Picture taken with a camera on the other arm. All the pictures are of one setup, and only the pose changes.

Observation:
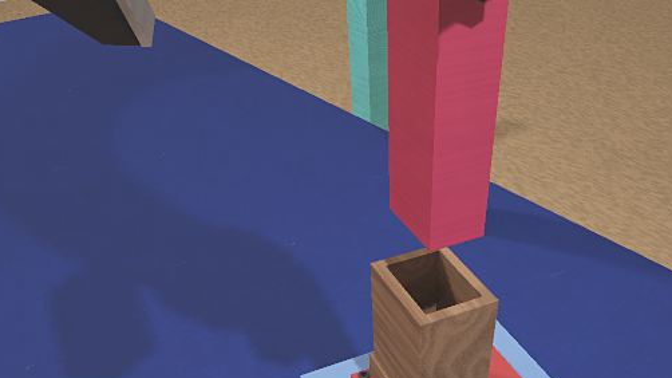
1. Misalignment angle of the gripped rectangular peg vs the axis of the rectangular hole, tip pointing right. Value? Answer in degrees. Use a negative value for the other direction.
0

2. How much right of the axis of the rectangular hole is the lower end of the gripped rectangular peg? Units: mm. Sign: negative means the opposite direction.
0.0

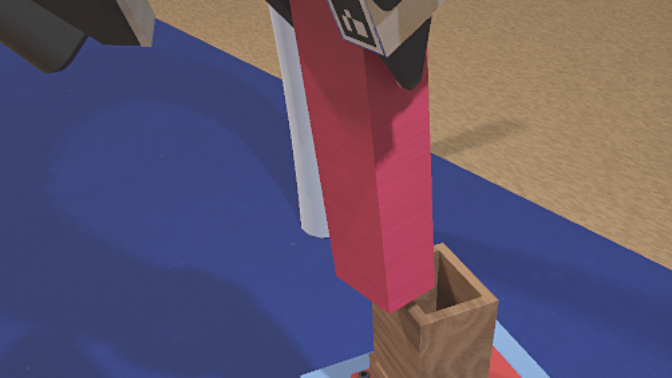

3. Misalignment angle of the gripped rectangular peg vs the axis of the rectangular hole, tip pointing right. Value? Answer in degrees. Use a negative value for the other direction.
4

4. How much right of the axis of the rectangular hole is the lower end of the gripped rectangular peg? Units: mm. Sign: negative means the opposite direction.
-20.4

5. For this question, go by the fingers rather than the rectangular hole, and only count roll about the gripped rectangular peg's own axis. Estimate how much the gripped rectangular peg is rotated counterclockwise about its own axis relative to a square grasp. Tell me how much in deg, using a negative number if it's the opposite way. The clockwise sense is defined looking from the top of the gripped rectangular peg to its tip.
-2

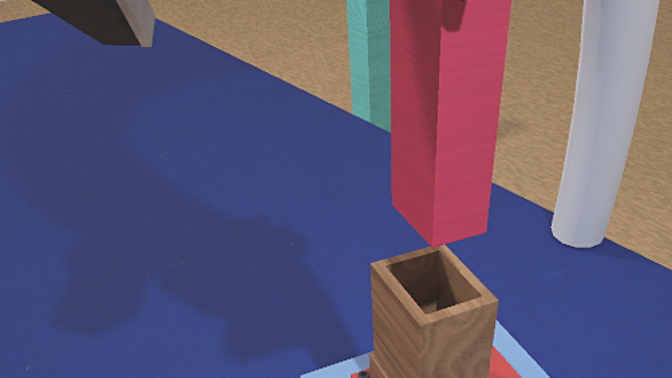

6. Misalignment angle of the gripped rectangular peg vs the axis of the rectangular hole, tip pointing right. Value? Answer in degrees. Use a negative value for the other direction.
0

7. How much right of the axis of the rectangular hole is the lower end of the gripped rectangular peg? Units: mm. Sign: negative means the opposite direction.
0.9

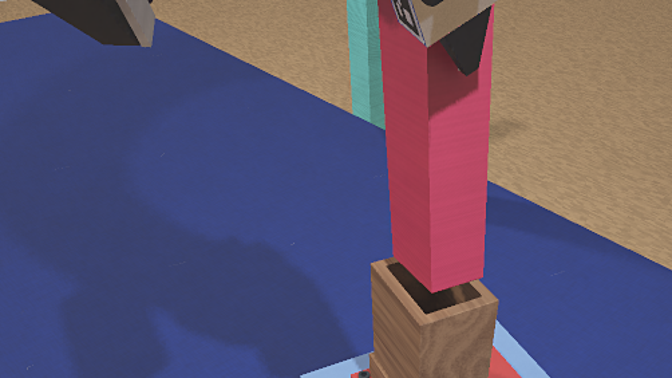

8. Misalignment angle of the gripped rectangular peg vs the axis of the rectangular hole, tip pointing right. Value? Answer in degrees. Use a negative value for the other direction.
3

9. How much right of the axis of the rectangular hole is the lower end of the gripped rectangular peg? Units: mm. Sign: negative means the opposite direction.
1.5

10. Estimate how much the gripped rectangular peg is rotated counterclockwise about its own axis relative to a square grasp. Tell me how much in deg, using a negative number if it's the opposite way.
0

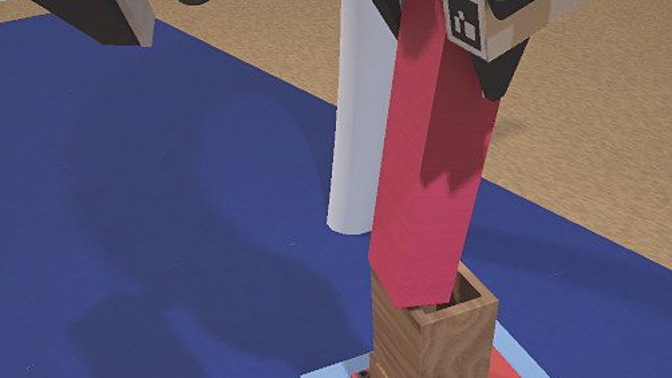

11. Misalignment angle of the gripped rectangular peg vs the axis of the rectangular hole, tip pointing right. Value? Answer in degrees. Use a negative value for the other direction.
-9

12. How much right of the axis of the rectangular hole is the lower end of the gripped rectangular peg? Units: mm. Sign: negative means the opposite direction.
-11.1

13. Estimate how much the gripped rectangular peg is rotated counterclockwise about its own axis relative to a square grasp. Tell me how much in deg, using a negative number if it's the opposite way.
-16

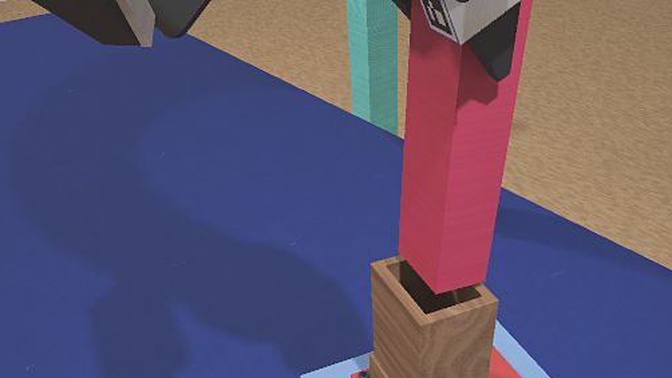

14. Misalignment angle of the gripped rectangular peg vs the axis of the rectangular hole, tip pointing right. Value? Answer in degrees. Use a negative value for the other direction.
-3

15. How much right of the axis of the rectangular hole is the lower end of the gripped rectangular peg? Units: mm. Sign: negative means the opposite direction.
3.1

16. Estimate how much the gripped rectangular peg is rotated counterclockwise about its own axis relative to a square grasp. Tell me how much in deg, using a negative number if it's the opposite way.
0

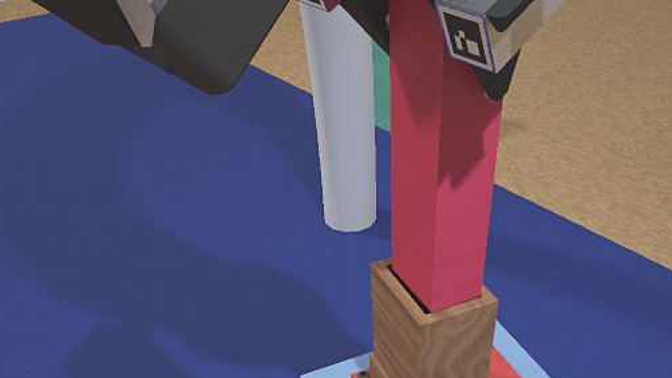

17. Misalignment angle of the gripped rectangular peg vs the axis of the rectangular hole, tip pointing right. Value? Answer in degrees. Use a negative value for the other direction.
0

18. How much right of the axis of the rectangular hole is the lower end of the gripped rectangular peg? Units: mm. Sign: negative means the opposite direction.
1.2

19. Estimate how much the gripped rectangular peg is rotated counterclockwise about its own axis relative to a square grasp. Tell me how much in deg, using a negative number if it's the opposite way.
-15

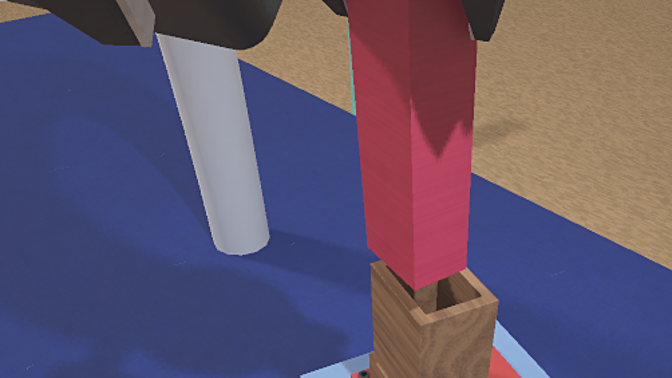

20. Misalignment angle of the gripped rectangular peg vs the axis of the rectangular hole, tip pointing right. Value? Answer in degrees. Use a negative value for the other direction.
2

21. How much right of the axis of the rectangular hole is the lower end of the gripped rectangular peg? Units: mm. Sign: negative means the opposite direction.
-7.4
